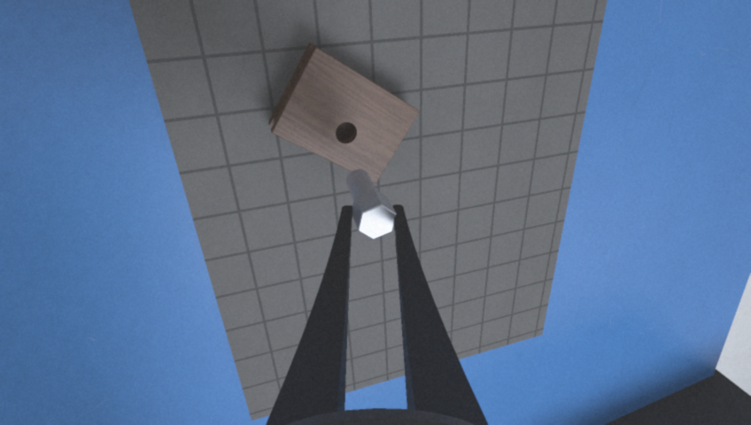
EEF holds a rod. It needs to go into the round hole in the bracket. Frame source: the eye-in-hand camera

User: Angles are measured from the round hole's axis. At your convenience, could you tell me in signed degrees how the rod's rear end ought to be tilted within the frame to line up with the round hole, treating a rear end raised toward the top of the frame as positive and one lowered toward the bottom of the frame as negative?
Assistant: +6°
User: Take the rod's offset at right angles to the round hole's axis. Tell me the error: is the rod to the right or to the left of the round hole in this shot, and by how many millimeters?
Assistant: To the left, 2.8 millimeters
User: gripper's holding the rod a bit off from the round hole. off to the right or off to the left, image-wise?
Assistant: to the left
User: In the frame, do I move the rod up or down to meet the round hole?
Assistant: up
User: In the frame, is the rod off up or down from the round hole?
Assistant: down
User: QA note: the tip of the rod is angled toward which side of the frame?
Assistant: Right
